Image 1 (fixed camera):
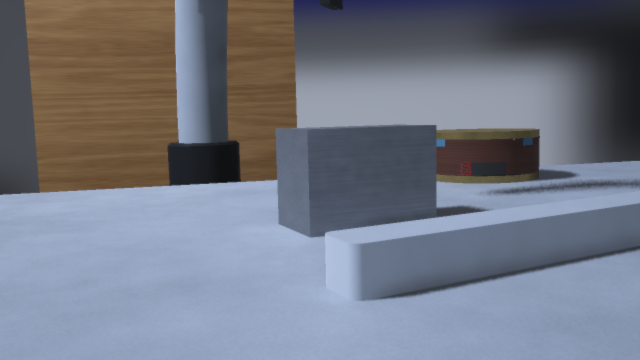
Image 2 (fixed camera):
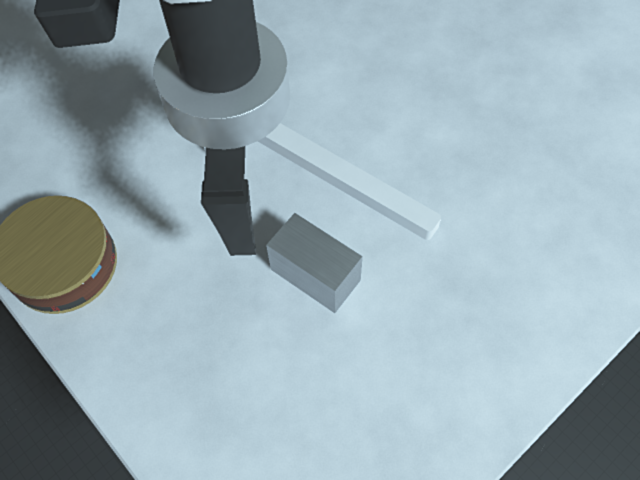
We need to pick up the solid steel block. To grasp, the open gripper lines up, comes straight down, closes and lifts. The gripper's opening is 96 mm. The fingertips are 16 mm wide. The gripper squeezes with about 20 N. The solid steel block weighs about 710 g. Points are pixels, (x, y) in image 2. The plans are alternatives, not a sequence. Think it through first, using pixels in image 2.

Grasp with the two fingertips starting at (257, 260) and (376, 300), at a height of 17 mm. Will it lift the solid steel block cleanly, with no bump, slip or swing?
Way in: clear.
The fingers overlap it by 26 mm from their tips.
Width at the pads: 65 mm
Once gripped, the pads press on it about 5° from head-on.
Weight: about 710 g
Center of mass: (314, 263), 12 mm horizontally from the middle of where it's gripped
The pads can hold that.
Answer: Yes.

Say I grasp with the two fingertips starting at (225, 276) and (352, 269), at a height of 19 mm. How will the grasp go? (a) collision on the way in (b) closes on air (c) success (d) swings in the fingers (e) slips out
Way in: a finger hits the solid steel block at (355, 264).
Answer: a

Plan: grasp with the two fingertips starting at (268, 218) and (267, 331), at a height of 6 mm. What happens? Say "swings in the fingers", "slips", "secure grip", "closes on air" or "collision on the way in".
Way in: clear.
The fingers overlap it by 37 mm from their tips.
They meet a corner or a slope.
That's too steep for friction to hold.
Answer: slips
